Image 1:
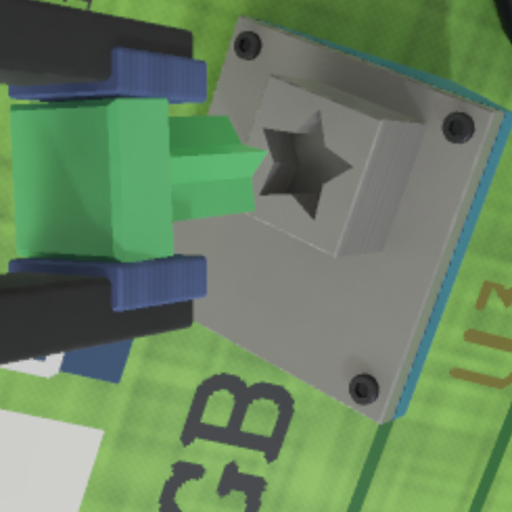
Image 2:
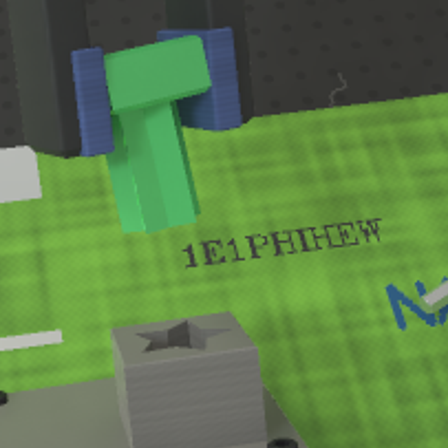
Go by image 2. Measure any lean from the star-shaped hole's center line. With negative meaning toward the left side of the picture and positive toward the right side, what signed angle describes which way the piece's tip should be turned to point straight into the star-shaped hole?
-6°
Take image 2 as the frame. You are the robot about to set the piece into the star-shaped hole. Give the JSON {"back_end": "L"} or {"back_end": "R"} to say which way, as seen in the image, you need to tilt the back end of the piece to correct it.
{"back_end": "R"}
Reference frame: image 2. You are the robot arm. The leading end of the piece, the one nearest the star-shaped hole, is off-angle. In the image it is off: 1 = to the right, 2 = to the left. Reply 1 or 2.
1
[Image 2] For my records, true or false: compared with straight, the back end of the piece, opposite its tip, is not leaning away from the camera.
False
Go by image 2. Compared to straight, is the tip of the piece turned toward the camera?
Yes
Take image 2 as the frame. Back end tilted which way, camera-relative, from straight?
Away from the camera.
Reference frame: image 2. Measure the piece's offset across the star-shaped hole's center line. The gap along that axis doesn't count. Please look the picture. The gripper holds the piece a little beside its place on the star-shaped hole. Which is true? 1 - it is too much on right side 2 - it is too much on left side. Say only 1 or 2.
2
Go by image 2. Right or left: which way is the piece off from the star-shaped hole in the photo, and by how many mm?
Left, 0.6 mm
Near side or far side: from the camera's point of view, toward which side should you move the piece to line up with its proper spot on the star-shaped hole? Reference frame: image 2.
Far side
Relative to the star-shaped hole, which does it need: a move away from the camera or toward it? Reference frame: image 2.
away
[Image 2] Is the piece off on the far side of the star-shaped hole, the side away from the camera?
No
